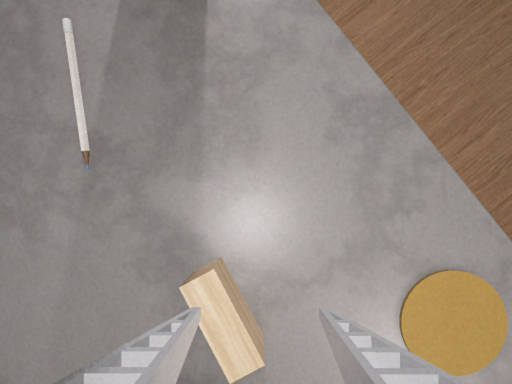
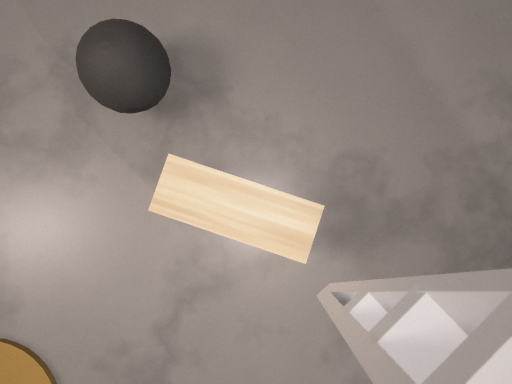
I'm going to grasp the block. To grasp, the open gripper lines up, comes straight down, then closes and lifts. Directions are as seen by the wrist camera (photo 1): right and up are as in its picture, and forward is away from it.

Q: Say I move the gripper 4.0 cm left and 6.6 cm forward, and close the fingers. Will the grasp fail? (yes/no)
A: yes

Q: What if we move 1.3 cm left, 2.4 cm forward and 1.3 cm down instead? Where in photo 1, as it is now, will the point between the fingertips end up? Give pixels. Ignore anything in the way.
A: [236, 318]

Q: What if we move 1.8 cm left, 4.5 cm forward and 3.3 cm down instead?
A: [231, 335]

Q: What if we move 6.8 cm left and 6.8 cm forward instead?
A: [166, 276]
